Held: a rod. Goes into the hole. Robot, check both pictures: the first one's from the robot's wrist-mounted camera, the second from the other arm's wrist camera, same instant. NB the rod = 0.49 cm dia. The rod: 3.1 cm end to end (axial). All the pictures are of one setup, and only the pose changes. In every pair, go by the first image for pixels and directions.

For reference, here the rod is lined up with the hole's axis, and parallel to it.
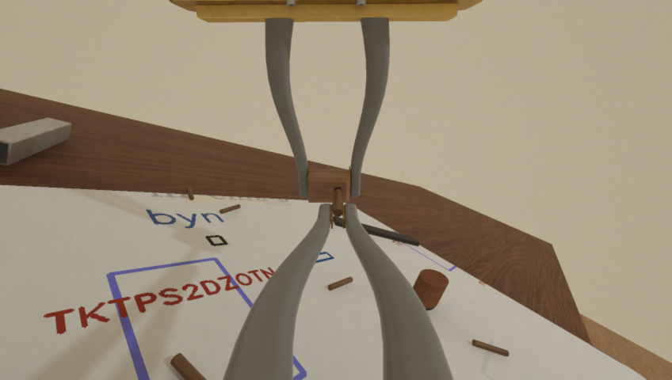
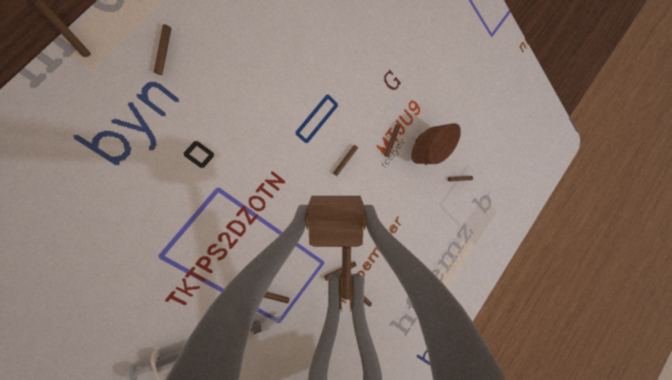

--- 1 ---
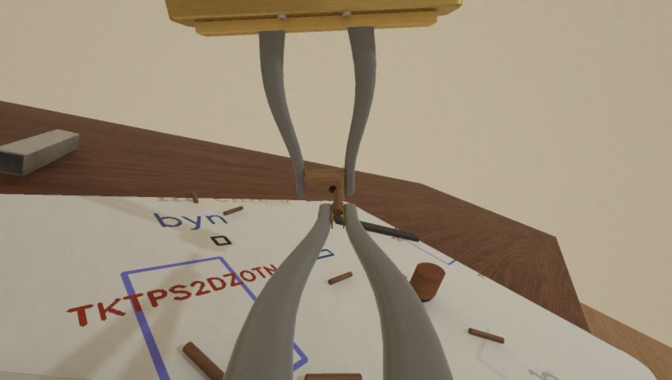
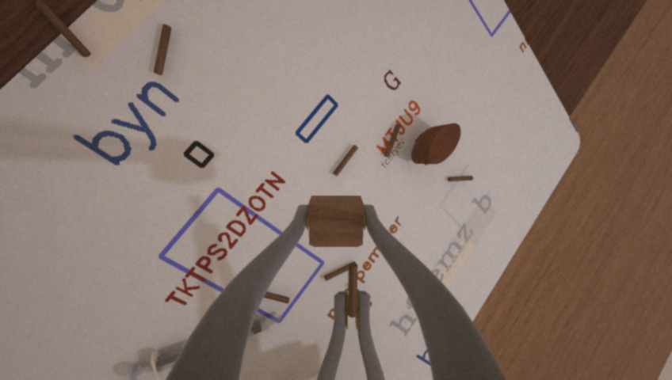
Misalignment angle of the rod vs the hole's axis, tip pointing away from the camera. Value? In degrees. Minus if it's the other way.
0

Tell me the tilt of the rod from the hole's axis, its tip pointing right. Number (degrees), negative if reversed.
0
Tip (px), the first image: (337, 192)

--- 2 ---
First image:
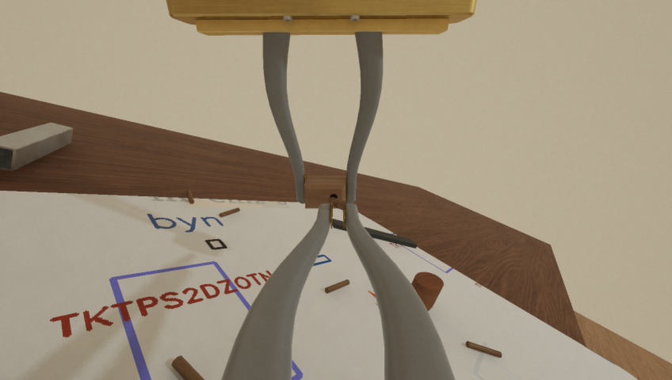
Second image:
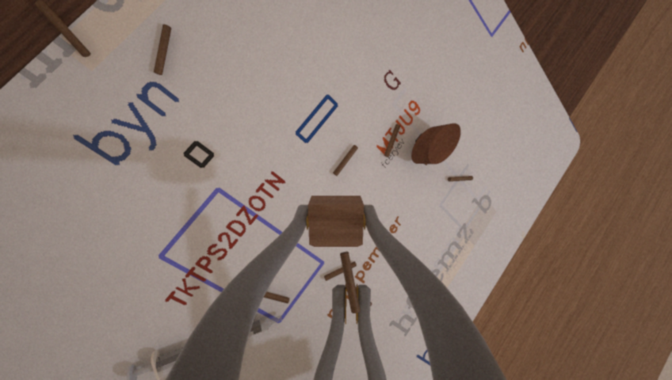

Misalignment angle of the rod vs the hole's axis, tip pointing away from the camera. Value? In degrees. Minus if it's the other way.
18

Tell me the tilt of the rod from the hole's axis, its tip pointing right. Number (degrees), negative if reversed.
-10
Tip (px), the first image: (331, 201)

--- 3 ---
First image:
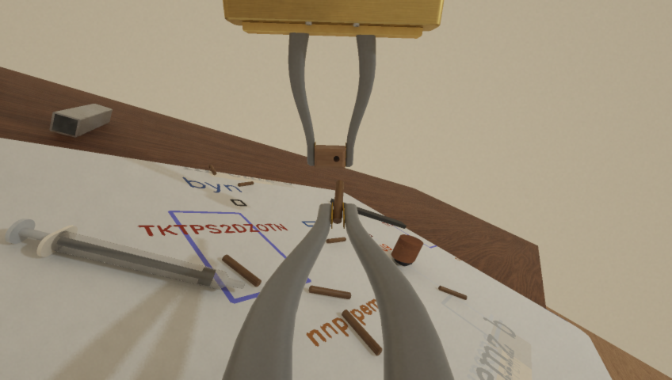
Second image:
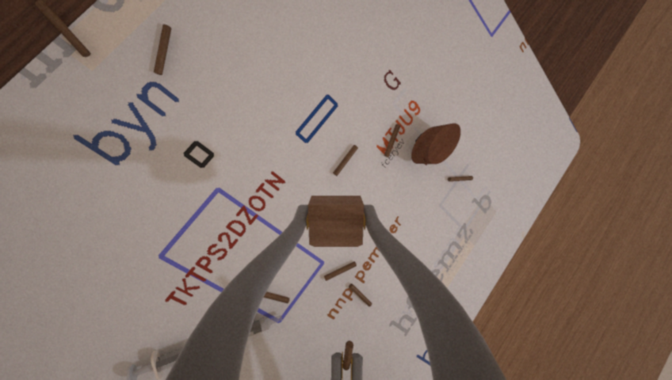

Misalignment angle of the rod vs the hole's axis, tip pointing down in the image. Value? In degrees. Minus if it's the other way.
-22

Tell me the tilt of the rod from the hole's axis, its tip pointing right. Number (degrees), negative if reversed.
3
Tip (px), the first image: (339, 183)
